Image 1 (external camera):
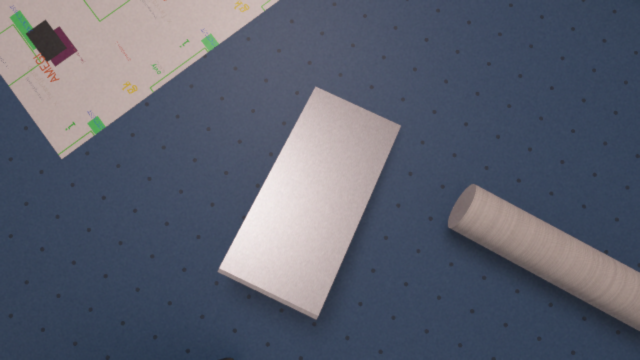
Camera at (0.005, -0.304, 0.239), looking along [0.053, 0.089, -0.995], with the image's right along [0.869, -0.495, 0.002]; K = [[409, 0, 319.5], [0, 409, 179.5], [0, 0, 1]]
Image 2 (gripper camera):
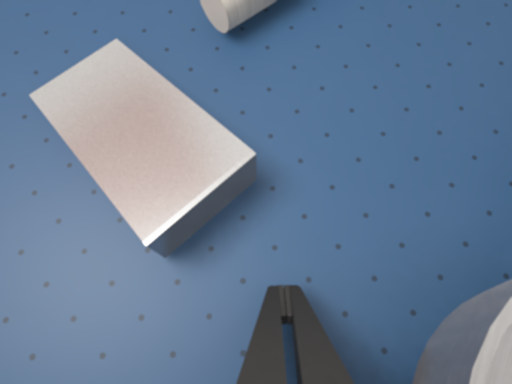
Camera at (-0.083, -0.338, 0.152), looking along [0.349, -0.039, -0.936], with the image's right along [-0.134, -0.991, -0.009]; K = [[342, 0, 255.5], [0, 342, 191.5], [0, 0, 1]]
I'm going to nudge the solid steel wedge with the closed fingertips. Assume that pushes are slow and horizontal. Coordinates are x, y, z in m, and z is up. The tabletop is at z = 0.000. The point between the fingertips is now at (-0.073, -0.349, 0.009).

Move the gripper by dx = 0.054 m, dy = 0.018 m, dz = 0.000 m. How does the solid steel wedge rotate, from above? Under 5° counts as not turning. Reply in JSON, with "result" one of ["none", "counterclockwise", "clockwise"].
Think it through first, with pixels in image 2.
The push goes from (283, 289) to (224, 173).
In image 2, it goes mostly up.
The center of mass is at (151, 148).
The push's line passes right of the center of mass.
Pushing up, right of the center of mass, turns it counterclockwise.
Answer: {"result": "counterclockwise"}
